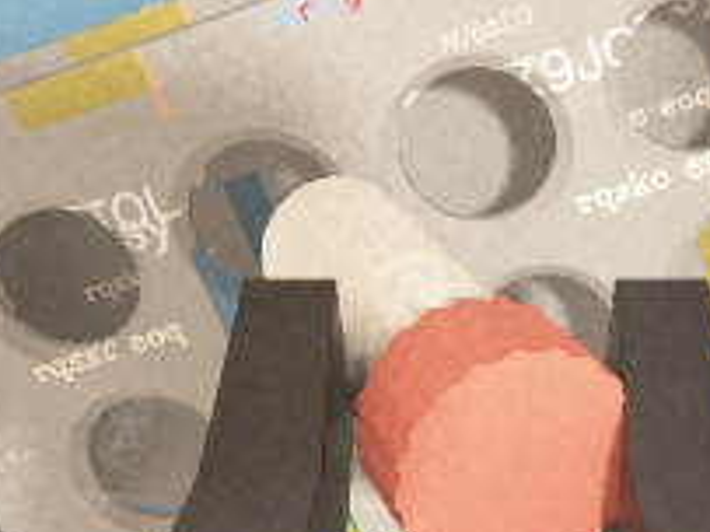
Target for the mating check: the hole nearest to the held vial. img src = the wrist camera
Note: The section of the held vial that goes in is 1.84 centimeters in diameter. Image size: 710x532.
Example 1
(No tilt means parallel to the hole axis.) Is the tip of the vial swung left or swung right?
It's swung left.

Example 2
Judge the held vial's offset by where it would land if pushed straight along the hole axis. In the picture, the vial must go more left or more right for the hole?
More left

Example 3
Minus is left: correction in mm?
-9.1 mm

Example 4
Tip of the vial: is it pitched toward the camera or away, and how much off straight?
Away, 8.5°
